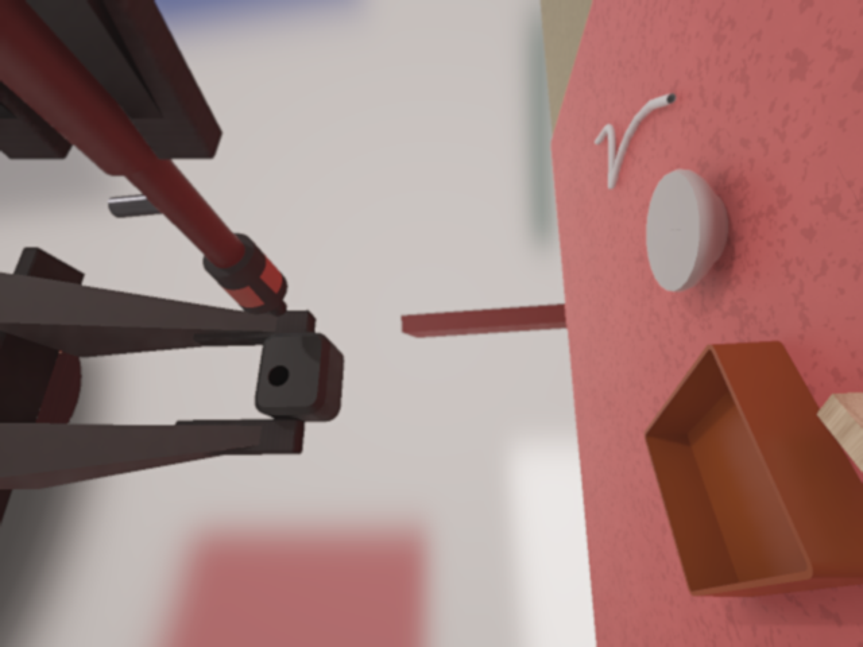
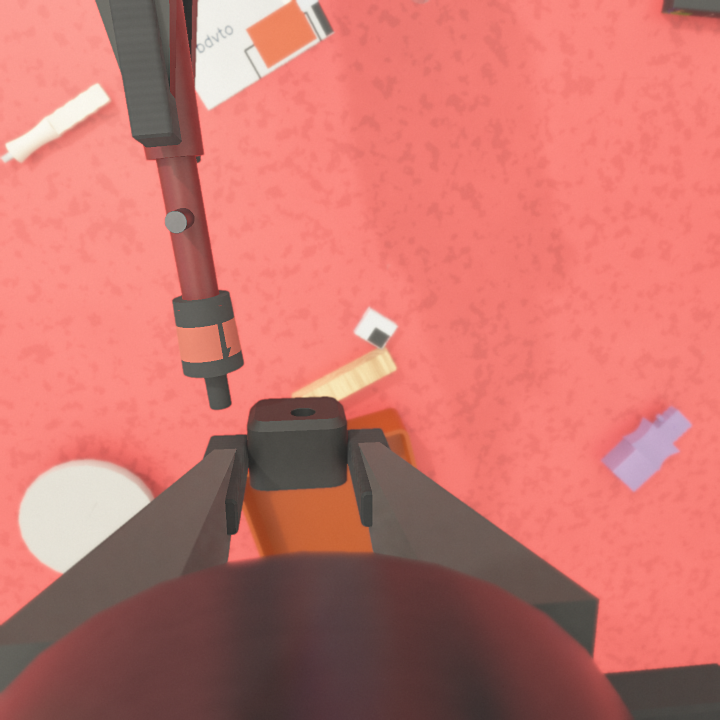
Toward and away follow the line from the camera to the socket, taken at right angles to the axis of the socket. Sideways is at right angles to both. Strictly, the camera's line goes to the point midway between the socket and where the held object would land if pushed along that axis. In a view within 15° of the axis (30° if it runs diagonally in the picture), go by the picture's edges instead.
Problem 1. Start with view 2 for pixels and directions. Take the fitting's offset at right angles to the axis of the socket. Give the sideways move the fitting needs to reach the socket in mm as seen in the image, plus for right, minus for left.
+19.0 mm
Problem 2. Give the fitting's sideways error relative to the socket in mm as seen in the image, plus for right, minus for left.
-19.0 mm
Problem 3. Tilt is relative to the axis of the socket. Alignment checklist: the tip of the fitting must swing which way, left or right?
left
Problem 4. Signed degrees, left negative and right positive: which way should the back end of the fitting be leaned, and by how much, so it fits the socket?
+5.8°
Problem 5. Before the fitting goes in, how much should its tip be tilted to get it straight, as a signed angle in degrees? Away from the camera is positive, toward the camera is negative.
-2.0°
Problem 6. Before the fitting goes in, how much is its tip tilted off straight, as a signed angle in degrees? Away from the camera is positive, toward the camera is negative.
+2.0°
